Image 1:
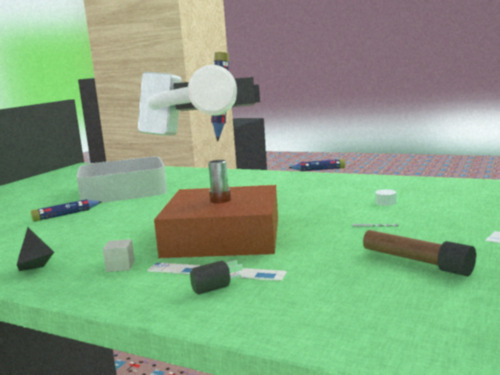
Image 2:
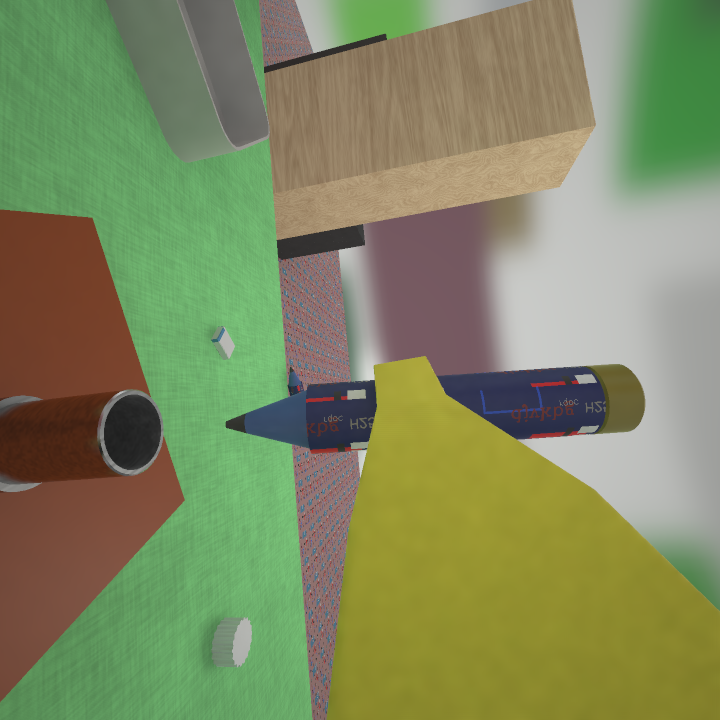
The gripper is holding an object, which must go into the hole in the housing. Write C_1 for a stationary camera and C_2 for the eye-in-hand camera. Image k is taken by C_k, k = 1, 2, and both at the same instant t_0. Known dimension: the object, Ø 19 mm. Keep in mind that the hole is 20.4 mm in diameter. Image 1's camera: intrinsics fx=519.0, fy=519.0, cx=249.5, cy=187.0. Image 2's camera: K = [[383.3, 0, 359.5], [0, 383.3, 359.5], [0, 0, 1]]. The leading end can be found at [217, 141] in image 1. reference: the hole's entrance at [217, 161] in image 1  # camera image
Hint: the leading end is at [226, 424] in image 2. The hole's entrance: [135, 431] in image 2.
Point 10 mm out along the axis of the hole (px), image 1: [216, 153]
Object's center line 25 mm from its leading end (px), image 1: [218, 121]
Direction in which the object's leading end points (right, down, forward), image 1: [-0.05, 1.00, 0.08]
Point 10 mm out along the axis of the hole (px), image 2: [167, 428]
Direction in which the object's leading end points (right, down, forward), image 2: [-1.00, 0.07, -0.02]
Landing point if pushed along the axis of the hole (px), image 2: [147, 432]
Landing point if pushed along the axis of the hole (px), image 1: [219, 160]
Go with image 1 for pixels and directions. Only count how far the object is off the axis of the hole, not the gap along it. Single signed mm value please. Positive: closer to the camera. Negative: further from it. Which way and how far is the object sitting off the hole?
-3.5
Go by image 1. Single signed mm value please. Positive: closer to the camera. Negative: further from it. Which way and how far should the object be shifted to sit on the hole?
3.5
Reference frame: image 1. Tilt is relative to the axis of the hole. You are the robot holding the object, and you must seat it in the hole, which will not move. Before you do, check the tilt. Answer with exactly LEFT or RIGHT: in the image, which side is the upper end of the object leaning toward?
RIGHT
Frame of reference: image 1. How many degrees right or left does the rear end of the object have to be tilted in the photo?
8° left.
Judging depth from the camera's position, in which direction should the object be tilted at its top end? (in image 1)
Toward the camera's position
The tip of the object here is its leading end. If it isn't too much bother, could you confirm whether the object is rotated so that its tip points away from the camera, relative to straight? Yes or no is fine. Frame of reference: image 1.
No
